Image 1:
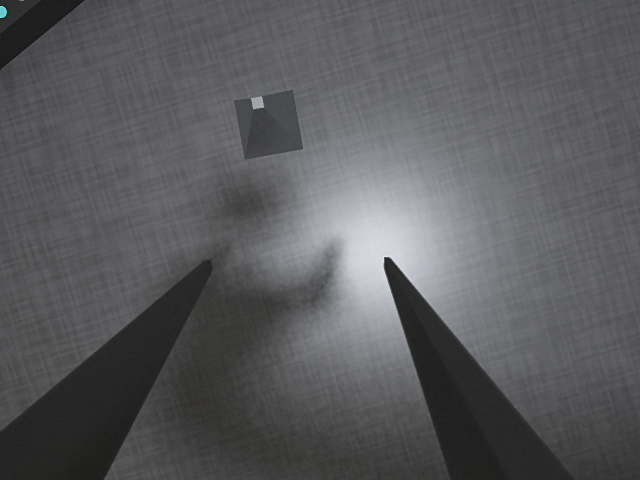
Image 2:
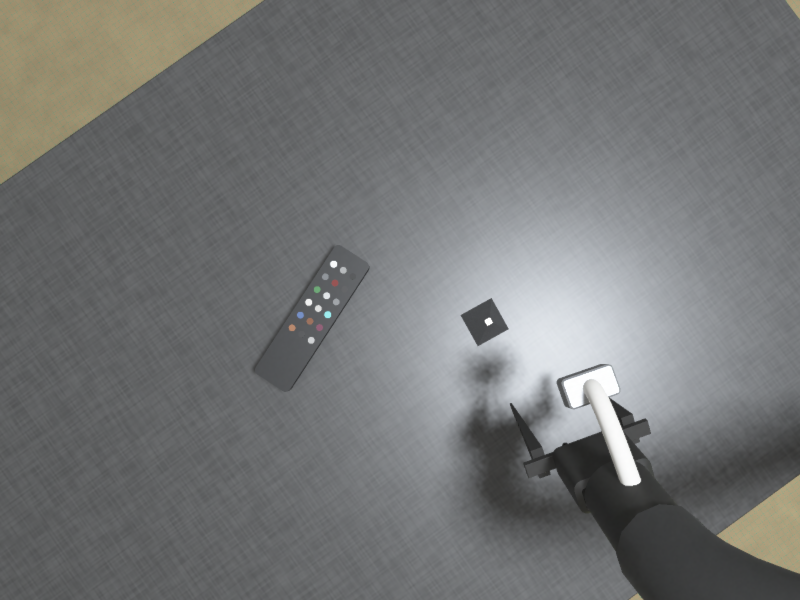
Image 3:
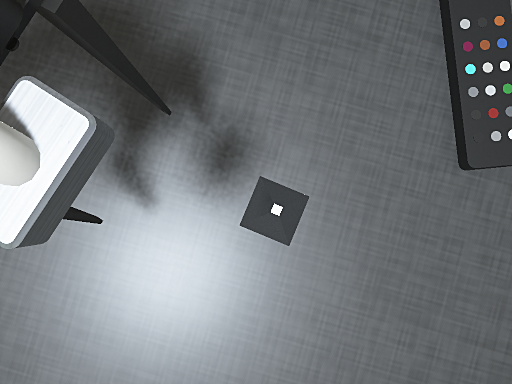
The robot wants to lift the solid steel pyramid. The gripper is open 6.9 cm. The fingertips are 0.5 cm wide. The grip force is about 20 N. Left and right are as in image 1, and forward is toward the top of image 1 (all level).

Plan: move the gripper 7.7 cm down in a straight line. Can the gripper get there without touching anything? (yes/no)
yes
